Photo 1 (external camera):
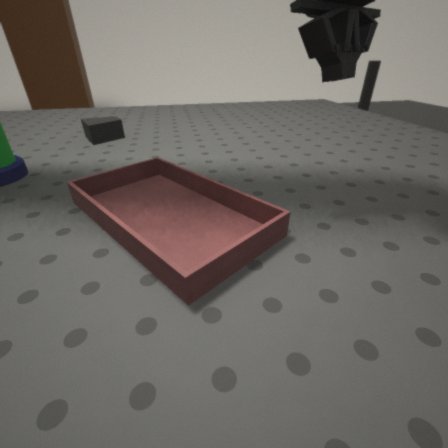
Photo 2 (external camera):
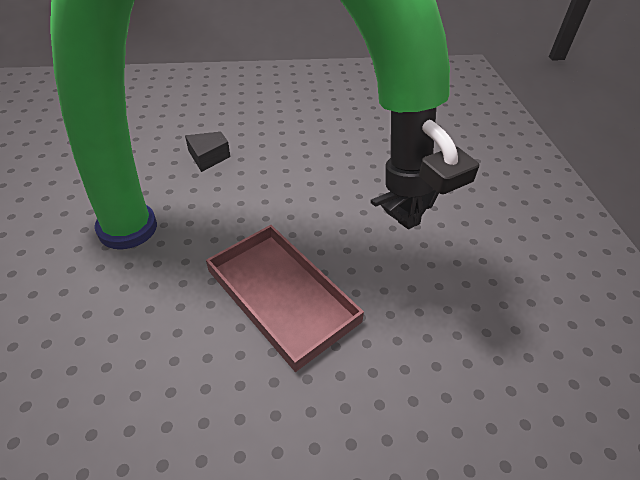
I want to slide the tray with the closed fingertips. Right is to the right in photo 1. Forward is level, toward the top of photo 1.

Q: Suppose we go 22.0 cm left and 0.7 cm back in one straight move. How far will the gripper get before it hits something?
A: All the way
